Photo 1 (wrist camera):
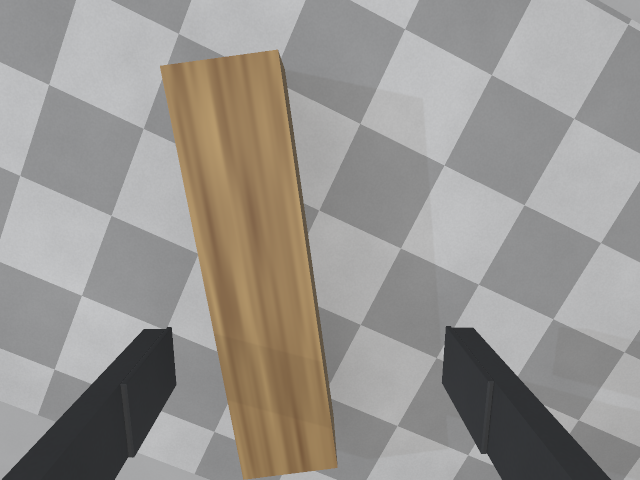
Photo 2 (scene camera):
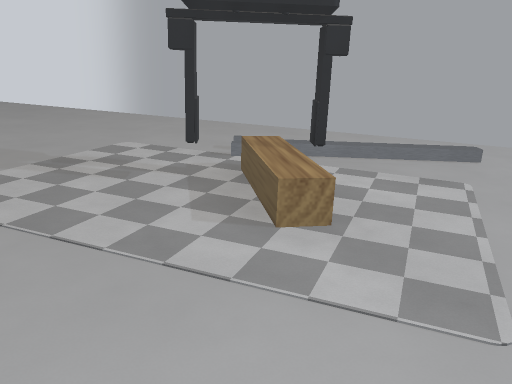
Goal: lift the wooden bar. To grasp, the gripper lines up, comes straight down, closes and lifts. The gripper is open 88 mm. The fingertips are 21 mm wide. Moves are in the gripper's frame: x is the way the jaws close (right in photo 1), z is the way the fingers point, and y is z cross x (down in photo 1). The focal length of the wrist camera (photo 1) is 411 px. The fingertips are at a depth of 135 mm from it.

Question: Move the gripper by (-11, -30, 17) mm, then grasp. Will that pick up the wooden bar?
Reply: Yes
